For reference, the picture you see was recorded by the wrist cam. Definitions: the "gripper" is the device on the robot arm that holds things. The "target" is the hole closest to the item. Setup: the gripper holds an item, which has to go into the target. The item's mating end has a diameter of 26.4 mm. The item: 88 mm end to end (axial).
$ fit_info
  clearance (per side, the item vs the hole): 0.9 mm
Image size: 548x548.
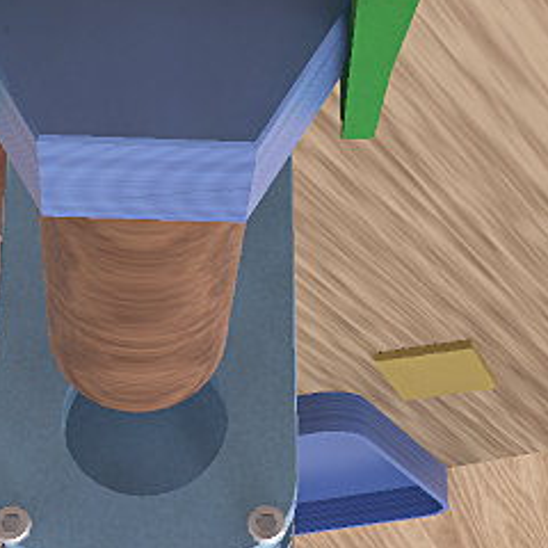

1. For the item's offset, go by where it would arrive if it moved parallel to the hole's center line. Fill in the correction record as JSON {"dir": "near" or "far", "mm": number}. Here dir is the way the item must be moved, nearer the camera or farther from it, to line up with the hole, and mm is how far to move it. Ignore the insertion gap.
{"dir": "far", "mm": 0.8}

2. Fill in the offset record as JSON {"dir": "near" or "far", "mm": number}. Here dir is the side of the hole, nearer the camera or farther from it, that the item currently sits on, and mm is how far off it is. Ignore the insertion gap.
{"dir": "near", "mm": 0.8}

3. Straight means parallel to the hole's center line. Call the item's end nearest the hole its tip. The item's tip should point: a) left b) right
b

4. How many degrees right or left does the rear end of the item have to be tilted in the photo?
4° left.
